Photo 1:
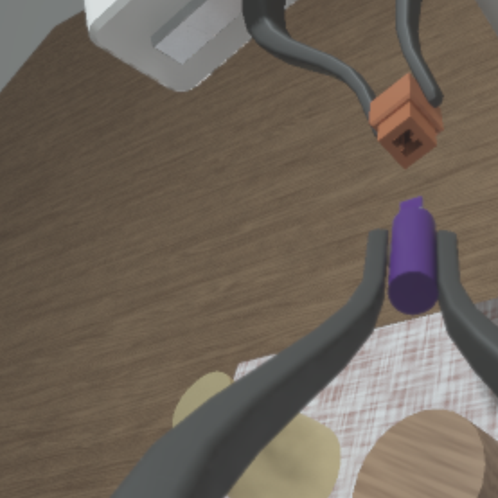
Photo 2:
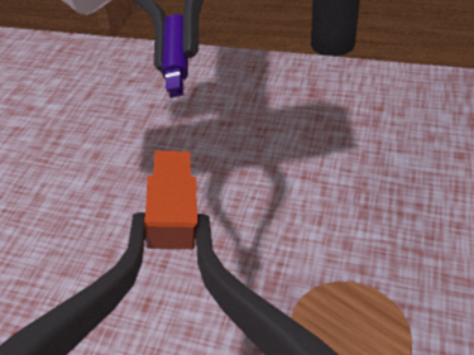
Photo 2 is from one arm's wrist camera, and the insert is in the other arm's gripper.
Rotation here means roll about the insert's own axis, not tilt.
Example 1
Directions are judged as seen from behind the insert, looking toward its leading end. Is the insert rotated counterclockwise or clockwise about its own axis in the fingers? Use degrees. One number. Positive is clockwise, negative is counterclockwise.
-21

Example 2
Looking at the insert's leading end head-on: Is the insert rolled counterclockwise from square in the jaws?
no

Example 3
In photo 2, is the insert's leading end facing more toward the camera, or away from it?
toward

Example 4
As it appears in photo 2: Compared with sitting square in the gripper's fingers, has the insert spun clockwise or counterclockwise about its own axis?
clockwise

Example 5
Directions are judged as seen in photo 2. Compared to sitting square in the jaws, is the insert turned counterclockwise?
no
